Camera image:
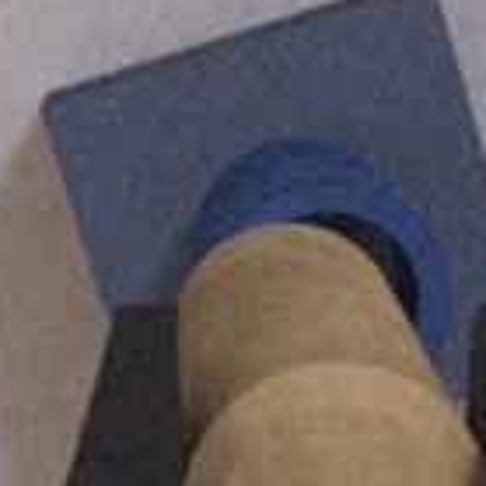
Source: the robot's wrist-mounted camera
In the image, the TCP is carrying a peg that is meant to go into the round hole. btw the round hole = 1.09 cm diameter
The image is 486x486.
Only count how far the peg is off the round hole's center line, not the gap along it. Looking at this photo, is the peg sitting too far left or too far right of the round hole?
It's sitting too far left.
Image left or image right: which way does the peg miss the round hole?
Image left
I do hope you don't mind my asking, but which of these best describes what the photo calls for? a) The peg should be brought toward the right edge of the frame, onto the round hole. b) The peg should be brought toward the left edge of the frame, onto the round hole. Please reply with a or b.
a
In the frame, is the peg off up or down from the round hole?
up
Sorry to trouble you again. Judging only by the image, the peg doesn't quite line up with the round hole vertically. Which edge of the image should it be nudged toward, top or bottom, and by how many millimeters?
Bottom, 4.3 mm
